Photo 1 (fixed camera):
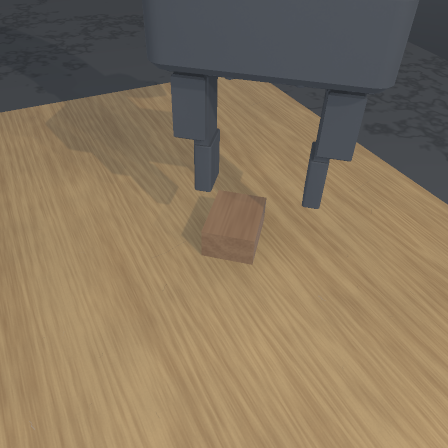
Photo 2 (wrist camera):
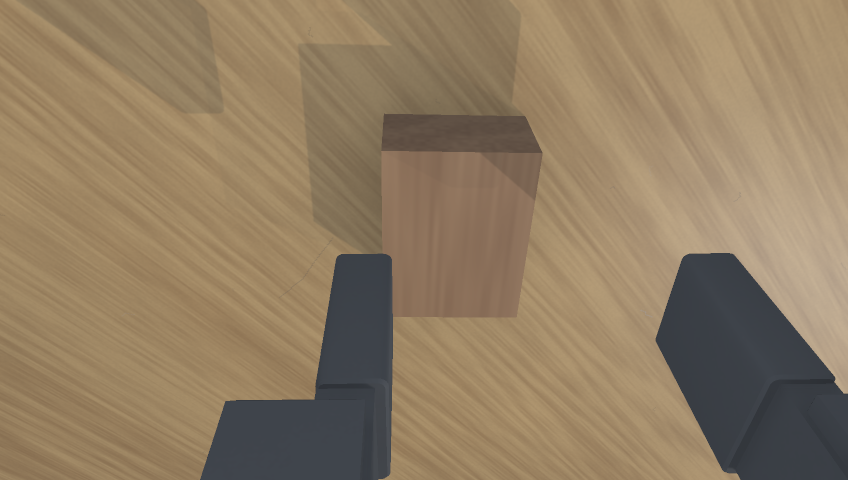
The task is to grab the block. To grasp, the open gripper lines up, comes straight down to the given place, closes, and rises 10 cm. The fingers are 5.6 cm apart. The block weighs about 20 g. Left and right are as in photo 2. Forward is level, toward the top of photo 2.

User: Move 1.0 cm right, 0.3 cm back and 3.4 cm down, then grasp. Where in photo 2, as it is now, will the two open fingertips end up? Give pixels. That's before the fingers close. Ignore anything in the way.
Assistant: (434, 223) and (651, 223)

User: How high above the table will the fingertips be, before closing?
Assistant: 0.9 cm

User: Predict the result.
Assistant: A finger hits the block on the way in.

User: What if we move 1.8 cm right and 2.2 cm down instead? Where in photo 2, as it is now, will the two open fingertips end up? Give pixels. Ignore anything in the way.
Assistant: (472, 237) and (707, 237)

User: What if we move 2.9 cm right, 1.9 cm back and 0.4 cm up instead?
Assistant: (531, 375) and (785, 373)

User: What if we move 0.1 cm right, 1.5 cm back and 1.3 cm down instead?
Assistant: (401, 312) and (636, 311)

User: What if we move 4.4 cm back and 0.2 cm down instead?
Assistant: (398, 434) and (622, 431)
